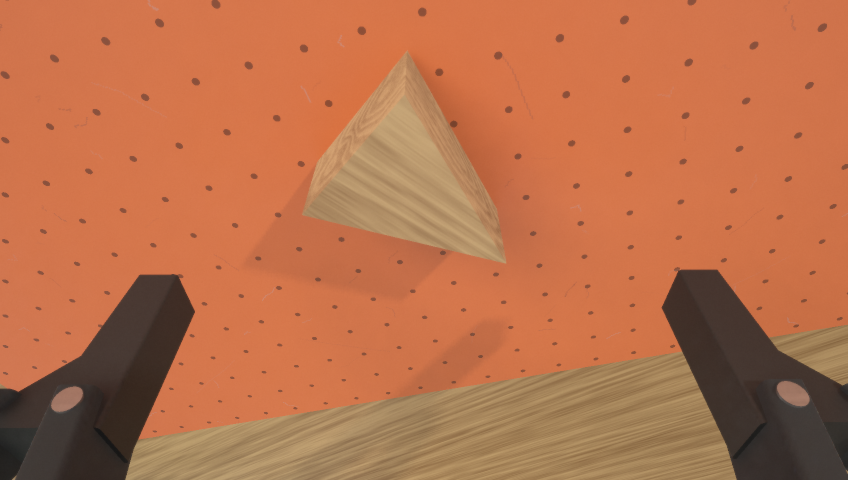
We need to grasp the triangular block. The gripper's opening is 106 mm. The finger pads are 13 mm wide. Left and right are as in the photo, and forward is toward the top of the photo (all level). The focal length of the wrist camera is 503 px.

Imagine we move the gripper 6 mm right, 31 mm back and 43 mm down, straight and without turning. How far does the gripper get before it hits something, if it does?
About 37 mm

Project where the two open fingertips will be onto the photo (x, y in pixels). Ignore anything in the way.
(280, 261) and (608, 258)

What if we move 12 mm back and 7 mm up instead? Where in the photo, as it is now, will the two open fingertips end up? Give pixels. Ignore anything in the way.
(192, 355) and (664, 351)

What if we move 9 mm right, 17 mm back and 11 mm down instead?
(254, 307) and (666, 304)
